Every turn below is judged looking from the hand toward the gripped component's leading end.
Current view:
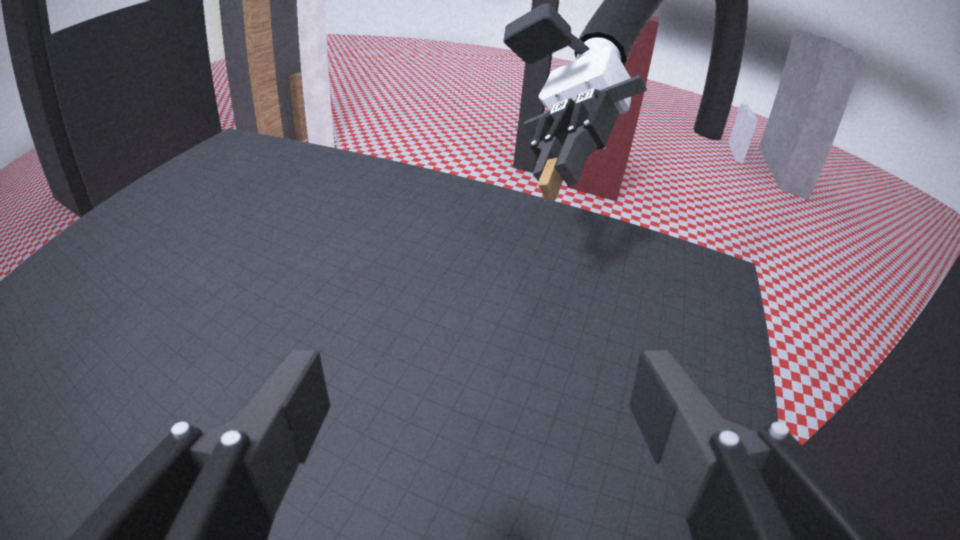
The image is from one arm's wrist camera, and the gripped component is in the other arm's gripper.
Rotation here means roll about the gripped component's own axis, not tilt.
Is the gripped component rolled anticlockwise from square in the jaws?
Yes

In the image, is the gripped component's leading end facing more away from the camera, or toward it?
Toward
